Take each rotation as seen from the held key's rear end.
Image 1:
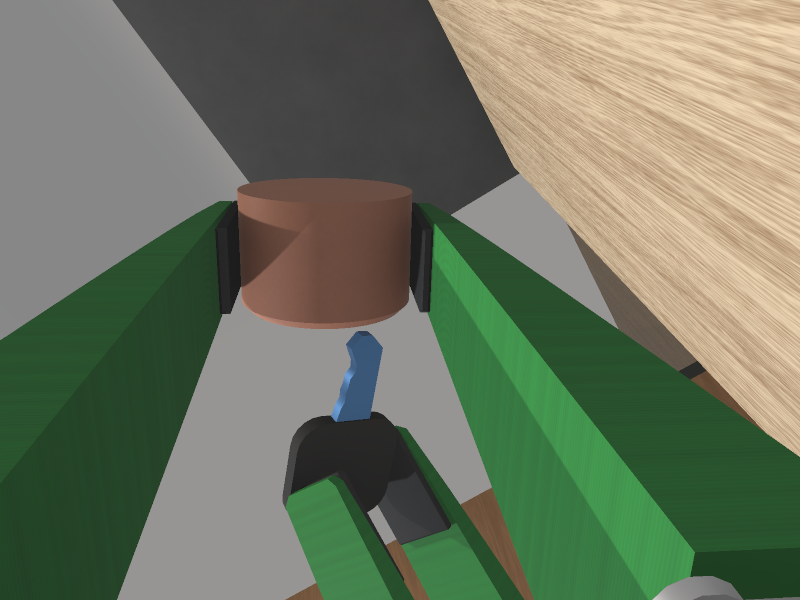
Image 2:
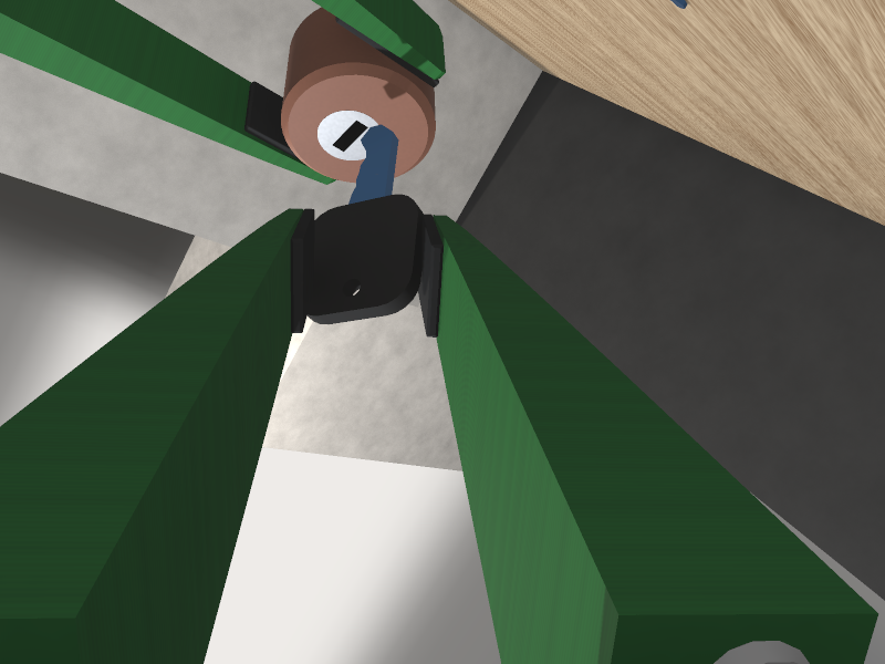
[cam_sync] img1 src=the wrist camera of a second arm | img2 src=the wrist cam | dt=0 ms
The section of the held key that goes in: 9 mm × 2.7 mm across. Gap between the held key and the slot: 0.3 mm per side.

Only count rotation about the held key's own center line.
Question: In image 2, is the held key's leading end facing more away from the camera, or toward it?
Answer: Away
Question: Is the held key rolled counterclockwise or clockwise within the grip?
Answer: Counterclockwise
